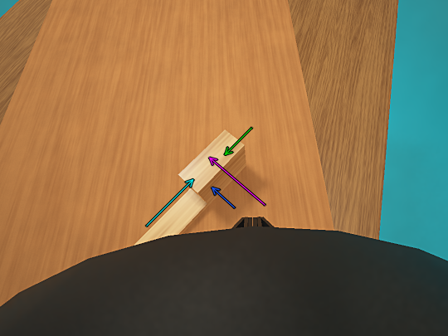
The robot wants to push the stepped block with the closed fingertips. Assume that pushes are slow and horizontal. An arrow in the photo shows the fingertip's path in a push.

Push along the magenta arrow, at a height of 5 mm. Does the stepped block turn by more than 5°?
Yes
